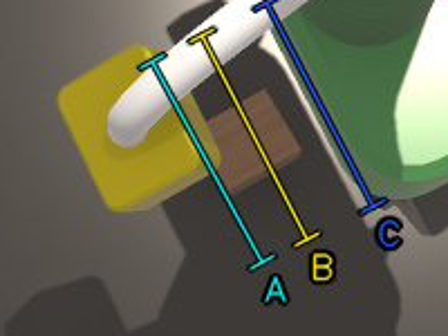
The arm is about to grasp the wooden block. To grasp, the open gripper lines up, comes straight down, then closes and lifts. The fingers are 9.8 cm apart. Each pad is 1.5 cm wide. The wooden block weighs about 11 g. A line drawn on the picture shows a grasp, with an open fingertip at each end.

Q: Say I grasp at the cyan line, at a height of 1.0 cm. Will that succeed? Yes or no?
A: Yes
